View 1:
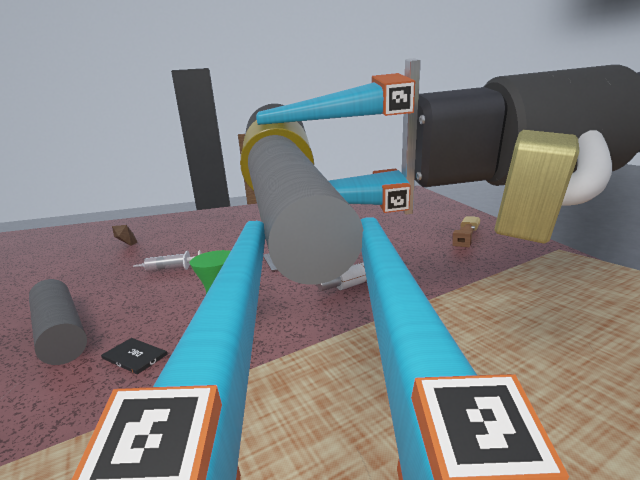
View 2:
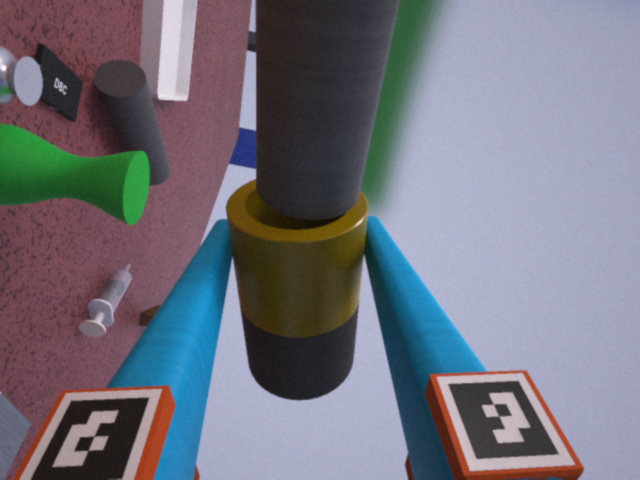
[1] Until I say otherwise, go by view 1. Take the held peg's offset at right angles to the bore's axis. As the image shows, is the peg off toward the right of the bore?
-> No

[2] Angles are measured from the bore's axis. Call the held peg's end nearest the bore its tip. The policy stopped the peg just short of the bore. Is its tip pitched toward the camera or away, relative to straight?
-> Its tip is pitched away from the camera.

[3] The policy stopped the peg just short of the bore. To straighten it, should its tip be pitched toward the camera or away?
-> Its tip should be pitched toward the camera.

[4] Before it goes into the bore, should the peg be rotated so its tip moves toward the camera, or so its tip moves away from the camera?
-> It should be rotated so its tip moves toward the camera.

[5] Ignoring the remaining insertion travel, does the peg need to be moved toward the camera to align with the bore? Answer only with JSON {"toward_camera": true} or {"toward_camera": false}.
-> {"toward_camera": false}

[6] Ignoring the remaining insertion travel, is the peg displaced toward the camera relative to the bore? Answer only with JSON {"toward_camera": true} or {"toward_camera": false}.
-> {"toward_camera": true}

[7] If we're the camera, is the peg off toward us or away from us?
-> toward us

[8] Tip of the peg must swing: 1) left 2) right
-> 2

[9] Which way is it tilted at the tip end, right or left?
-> left

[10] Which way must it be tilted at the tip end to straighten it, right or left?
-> right
